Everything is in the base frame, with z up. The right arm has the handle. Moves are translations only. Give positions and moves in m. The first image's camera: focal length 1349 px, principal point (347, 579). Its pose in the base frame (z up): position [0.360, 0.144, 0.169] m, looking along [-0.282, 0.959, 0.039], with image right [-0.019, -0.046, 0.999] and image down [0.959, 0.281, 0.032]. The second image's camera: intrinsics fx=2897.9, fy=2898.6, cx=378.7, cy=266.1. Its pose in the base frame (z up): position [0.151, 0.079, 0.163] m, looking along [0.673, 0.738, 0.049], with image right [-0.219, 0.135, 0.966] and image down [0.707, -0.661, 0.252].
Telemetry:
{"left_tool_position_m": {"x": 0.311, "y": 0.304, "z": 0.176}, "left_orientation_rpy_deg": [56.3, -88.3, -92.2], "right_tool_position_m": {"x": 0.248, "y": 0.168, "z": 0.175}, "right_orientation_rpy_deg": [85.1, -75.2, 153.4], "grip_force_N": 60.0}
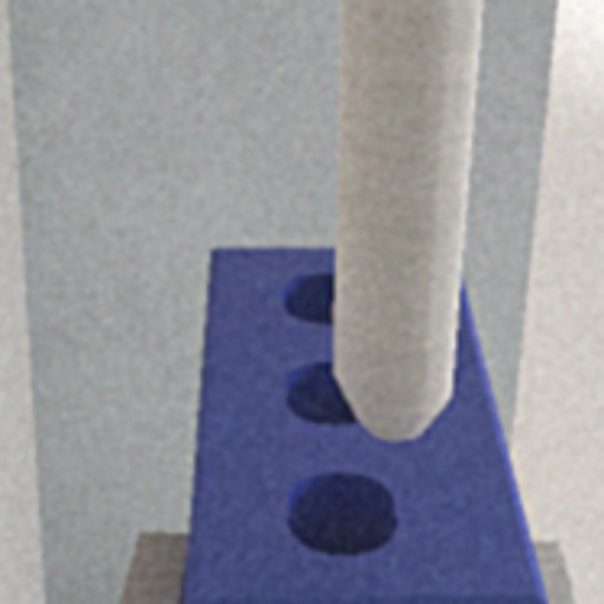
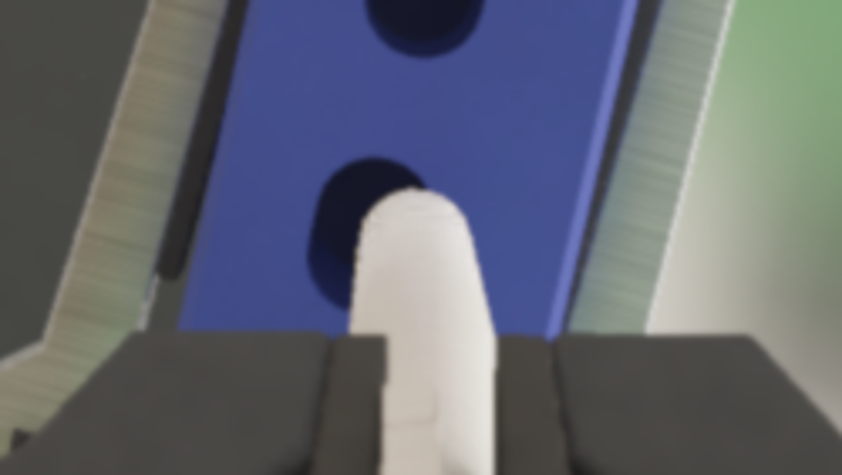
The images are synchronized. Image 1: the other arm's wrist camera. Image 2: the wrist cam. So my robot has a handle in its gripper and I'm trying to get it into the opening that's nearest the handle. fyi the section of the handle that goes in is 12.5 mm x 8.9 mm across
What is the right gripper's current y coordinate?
0.168 m
